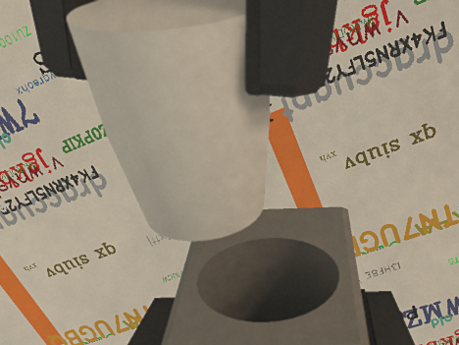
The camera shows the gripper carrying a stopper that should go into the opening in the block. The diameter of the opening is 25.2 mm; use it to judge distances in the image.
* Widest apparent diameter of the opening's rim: 142 px
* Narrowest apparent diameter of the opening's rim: 84 px
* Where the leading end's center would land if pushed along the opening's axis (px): (214, 265)
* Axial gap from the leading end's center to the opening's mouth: 11.8 mm
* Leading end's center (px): (205, 208)
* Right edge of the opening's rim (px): (337, 267)
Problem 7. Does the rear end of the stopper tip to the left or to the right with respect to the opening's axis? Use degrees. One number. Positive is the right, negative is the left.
-1.1
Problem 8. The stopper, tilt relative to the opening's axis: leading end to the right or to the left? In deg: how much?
1.1° right
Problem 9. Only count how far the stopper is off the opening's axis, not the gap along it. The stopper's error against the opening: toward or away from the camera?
Away
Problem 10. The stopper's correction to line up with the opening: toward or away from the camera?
Toward
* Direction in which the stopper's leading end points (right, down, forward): [0.05, 0.77, 0.64]
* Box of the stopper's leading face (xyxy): [146, 180, 263, 241]
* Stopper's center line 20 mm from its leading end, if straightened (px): (186, 86)
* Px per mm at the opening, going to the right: 5.6
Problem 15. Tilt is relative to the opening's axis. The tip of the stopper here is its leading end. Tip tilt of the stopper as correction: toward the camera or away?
As correction, the tip should be tilted 1.7° toward the camera.
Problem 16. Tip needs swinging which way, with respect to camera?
Toward the camera.
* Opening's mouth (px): (268, 275)
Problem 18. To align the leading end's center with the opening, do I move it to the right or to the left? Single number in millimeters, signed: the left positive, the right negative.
-9.4
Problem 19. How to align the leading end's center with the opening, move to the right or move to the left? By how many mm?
9.4 mm right
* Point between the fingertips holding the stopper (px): (182, 84)
